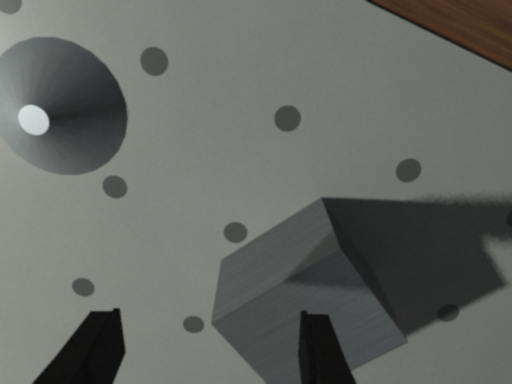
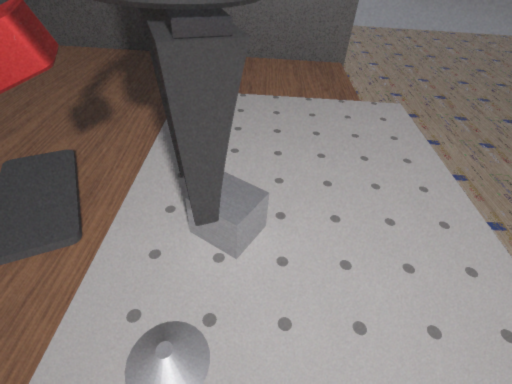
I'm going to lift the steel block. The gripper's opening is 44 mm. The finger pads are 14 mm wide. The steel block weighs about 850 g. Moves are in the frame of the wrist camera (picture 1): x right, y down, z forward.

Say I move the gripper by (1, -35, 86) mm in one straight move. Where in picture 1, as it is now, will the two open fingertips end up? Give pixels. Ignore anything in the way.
(185, 191) and (280, 192)

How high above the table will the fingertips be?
-16 mm

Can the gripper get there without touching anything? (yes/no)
no

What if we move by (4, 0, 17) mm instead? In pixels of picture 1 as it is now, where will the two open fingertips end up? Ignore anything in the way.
(155, 310) and (306, 312)

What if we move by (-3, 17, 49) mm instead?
(158, 330) and (276, 331)
